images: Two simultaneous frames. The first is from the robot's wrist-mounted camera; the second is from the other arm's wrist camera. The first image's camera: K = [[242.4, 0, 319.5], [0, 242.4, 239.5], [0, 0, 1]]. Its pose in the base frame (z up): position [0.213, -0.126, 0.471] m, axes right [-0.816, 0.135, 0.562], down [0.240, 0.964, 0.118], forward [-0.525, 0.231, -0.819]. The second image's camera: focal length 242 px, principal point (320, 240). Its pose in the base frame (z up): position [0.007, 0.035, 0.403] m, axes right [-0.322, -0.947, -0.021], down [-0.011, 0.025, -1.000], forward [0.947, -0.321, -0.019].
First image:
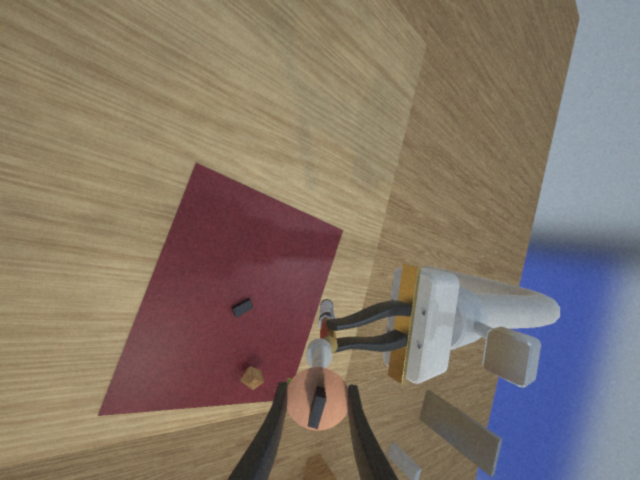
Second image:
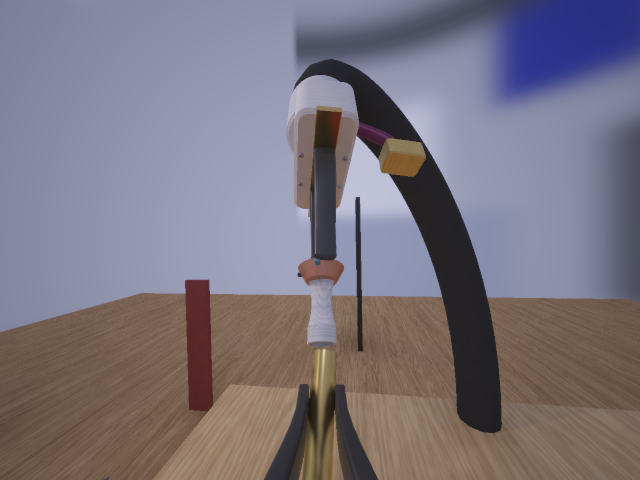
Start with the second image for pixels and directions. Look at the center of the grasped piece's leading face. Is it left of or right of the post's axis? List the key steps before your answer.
Leading end at (321, 344), post at (325, 352)
Gap along the axis ≈ 5.2 mm
Pushed straight on, it lands at (321, 354)
Its miss has a component of 3.8 px left
Scale that way ≈ 1.76 px/mm
Offset = 3.8 / 1.76 = 2.2 mm
Answer: Left

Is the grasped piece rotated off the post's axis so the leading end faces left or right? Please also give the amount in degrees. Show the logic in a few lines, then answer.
Leading end at (321, 344)
50 mm back along its center line: (321, 269)
If it were straight, that would be at (327, 269)
The difference has a component of 6.1 px left
At about 1.41 px/mm, that's 6.1 / 1.41 = 4.3 mm
Its rear end leans asin(4.3 / 50) = 5° that way, so its leading end points right
Answer: Right, 5 deg

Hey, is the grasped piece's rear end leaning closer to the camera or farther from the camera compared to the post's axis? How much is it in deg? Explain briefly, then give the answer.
Leading end at (321, 344)
50 mm back along its center line: (321, 269)
If it were straight, that would be at (327, 269)
The difference has a component of 0.5 px closer to the camera
At about 0.67 px/mm, that's 0.5 / 0.67 = 0.7 mm
Its rear end leans asin(0.7 / 50) = 1° that way, so its leading end points farther from the camera
Answer: Closer, 1 deg

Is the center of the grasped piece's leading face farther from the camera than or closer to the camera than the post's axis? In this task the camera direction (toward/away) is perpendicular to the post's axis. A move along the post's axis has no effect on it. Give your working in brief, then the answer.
The second image: leading end at (321, 344), post at (325, 352)
The first image: leading end at (319, 350), post at (328, 345)
Let g be the gap along the axis, d the offset away from the second image's camera, and s the offset to the right in the second image
s ≈ -2.1 mm
In the second image it looks 4.0 mm out along the axis: 0.98 g - 0.18 d = 4.0
In the first image it looks -6.8 mm across the axis (right is positive): -0.99 d + 0.17 s = -6.8
Solving: g = 5.3 mm, d = 6.5 mm
Answer: Farther
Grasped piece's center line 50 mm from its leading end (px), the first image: (317, 398)
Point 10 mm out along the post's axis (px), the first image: (328, 351)
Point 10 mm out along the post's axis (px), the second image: (326, 333)
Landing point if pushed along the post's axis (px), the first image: (319, 347)
